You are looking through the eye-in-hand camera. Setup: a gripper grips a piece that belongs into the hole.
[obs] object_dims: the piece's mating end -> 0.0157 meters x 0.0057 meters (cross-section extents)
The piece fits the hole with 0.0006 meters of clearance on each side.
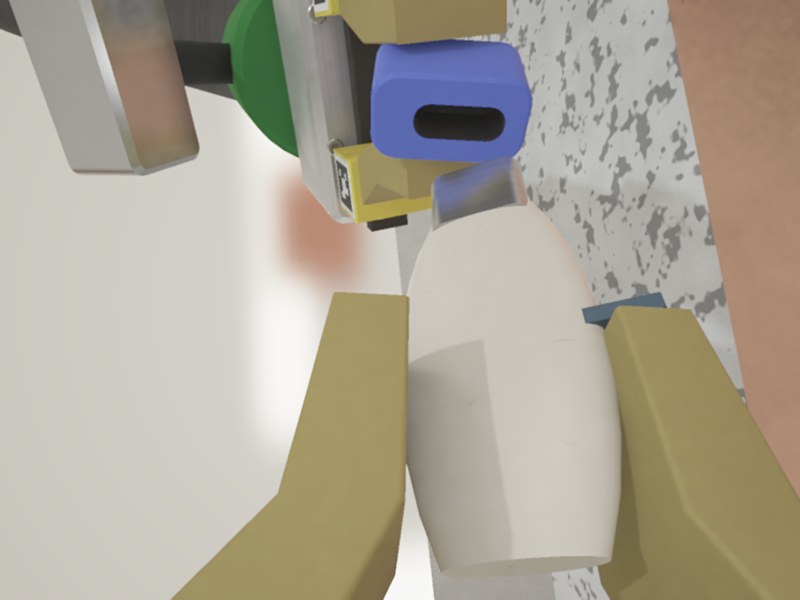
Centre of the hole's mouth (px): [459, 123]
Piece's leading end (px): [475, 178]
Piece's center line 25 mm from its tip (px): [487, 281]
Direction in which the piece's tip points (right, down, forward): [0.03, -0.73, 0.68]
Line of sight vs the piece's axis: 35°
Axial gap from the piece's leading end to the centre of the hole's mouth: 12 mm
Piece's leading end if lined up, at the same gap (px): [462, 159]
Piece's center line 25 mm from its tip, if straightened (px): [487, 281]
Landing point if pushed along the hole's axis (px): [471, 141]
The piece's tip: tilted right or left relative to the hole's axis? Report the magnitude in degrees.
0°
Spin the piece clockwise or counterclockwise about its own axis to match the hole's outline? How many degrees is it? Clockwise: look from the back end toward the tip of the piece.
24° clockwise
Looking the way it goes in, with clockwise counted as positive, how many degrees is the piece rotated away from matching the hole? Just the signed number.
-24
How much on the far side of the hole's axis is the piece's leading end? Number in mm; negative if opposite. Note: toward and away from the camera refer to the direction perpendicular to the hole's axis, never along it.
4
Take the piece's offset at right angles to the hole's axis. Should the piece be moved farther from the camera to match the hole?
No
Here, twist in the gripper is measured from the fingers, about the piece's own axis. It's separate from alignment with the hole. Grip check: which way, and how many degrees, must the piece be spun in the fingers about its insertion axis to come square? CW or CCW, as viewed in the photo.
CW 24°
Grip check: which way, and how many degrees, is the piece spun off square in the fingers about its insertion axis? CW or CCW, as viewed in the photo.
CCW 24°
